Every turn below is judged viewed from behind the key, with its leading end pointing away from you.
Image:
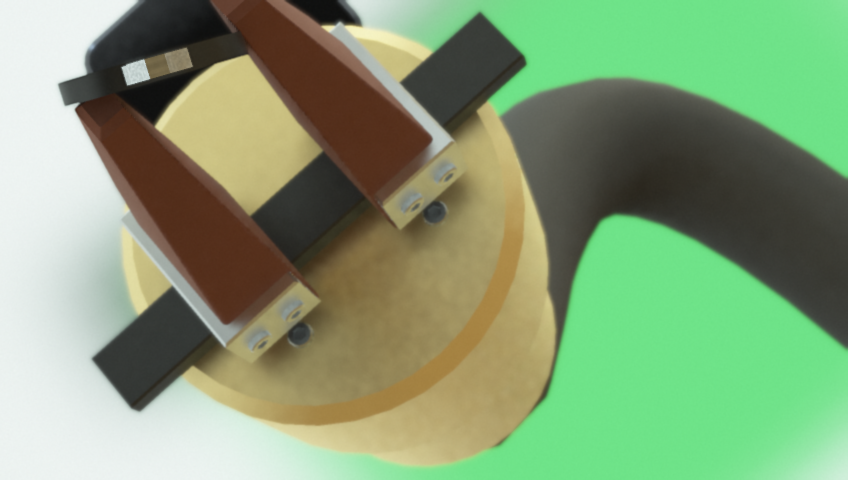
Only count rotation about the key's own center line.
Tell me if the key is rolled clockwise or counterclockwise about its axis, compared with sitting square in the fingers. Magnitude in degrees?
25 degrees counterclockwise
